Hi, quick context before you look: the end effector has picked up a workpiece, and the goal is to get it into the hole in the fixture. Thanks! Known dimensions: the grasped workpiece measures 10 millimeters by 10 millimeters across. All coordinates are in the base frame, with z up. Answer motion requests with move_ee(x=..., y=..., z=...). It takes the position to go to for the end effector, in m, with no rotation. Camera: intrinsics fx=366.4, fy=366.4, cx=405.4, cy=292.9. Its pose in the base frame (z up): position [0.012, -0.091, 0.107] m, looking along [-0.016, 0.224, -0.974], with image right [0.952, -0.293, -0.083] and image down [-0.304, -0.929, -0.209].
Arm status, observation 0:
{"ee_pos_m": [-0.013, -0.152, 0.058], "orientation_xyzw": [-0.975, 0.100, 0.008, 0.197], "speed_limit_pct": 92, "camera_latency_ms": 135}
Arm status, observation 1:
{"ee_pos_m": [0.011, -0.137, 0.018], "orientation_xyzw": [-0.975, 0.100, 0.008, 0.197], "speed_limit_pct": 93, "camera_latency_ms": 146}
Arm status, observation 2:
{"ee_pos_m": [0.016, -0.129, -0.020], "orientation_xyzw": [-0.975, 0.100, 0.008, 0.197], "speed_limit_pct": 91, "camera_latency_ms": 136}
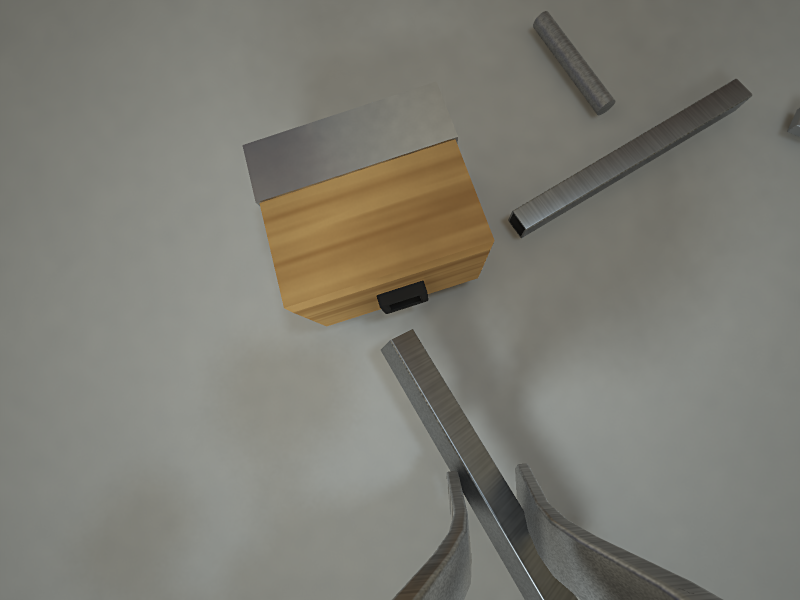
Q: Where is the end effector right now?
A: [0.016, -0.129, -0.020]

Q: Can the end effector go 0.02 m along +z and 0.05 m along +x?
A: move_ee(x=0.066, y=-0.129, z=0.000)

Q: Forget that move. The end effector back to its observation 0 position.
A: move_ee(x=-0.013, y=-0.152, z=0.058)
